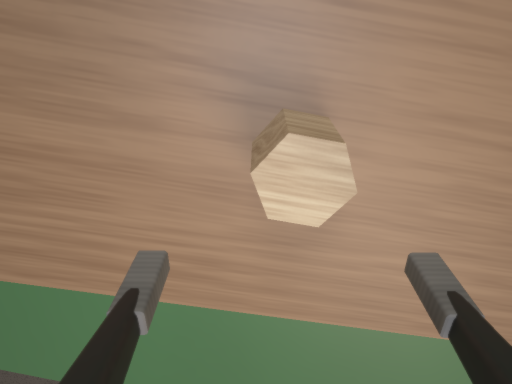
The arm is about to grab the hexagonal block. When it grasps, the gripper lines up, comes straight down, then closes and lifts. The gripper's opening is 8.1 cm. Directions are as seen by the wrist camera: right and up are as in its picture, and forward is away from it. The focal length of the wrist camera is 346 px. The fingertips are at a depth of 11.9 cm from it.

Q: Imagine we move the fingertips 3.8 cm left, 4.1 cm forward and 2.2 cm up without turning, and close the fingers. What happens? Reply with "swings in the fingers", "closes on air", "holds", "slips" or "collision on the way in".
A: collision on the way in

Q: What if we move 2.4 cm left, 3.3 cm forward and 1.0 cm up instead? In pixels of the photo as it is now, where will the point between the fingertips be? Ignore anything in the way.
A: (225, 223)

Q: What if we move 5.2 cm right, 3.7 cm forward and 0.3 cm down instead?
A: (396, 250)

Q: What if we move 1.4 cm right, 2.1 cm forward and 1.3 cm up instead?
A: (317, 219)

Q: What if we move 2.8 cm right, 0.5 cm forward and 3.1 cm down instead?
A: (365, 343)

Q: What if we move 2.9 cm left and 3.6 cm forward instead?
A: (216, 245)

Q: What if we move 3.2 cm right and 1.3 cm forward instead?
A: (368, 254)
